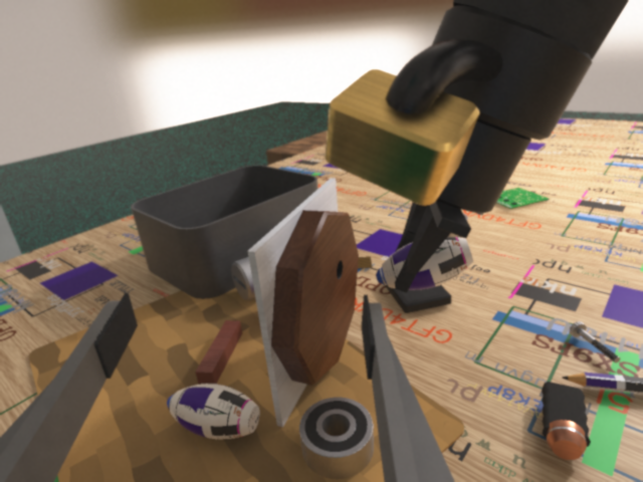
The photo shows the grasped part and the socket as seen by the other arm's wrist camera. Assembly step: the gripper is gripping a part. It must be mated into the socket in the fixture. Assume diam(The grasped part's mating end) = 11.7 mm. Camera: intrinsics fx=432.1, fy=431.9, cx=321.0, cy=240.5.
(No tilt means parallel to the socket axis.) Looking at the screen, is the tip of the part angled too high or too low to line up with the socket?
Too low

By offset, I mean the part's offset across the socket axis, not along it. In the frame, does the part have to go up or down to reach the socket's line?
It has to go up in the frame.

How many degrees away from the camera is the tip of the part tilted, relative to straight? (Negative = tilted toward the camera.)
-4°

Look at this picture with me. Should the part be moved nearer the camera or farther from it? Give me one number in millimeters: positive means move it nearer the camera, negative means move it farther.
-4.4 mm

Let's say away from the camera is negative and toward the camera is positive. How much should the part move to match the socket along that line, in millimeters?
-4.4 mm

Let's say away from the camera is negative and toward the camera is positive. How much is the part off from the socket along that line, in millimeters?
+4.4 mm
